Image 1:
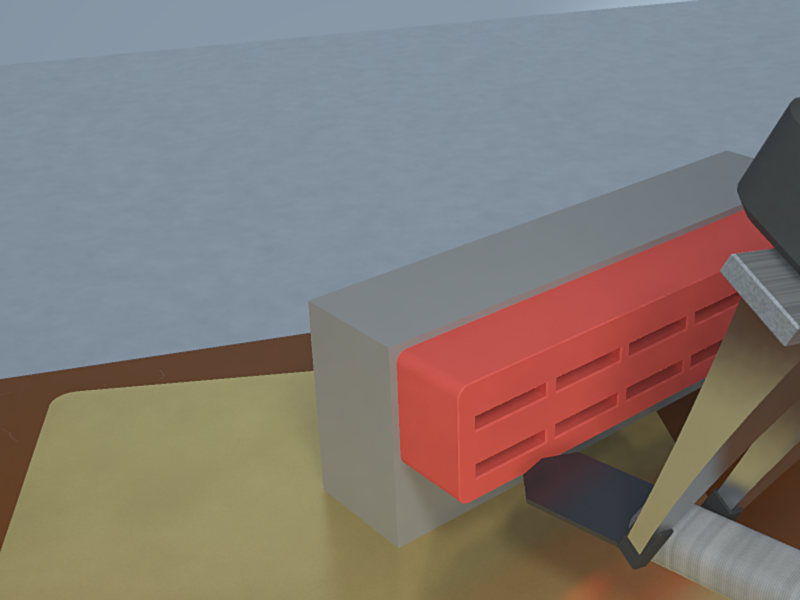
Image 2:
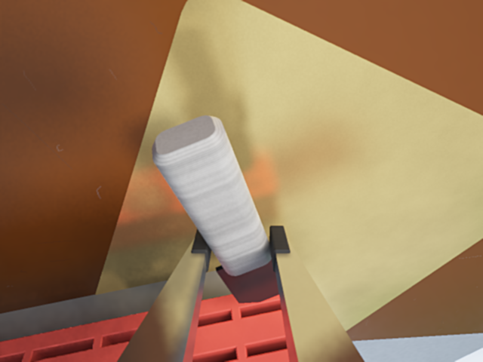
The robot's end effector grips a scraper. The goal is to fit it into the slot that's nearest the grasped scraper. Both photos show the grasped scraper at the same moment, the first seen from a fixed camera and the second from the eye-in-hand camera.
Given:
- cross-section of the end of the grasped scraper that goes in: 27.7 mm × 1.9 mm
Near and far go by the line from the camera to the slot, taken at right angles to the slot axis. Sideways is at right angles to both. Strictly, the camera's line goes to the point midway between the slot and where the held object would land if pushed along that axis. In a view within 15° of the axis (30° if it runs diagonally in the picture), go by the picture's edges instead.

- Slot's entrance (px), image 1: [512, 453]
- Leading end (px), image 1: [532, 467]
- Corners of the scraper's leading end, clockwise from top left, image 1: [523, 474], [542, 458], [542, 460], [523, 476]
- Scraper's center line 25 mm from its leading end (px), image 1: [598, 497]
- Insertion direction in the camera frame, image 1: [-0.62, -0.33, 0.72]
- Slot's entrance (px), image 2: [269, 306]
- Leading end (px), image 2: [269, 297]
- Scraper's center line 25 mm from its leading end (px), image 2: [257, 274]
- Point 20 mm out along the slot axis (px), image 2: [267, 288]
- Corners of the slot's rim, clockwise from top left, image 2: [239, 307], [297, 295], [300, 305], [240, 317]
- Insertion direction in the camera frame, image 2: [0.12, 0.71, 0.70]
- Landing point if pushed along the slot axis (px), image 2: [270, 306]
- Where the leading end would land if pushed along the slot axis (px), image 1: [511, 454]

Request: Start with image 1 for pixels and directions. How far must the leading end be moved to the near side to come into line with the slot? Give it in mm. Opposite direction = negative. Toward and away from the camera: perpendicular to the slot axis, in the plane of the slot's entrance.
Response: 0

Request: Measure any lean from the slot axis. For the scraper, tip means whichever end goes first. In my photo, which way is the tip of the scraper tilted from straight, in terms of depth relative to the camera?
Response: Toward the camera

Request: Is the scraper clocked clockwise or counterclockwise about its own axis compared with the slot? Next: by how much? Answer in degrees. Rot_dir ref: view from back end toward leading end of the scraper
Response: 6° counterclockwise

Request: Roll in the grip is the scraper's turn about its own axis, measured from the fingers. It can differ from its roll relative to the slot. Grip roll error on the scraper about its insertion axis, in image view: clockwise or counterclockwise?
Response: counterclockwise

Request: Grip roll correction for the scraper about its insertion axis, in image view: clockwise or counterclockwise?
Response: clockwise

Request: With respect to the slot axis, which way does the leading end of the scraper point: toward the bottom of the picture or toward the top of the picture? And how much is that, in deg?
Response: 6° down

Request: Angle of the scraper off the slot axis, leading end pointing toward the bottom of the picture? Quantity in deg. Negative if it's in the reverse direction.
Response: 6

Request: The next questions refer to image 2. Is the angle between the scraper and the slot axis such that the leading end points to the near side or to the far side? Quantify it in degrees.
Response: 1° to the far side

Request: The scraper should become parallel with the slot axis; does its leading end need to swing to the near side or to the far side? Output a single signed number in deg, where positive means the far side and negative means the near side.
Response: -1
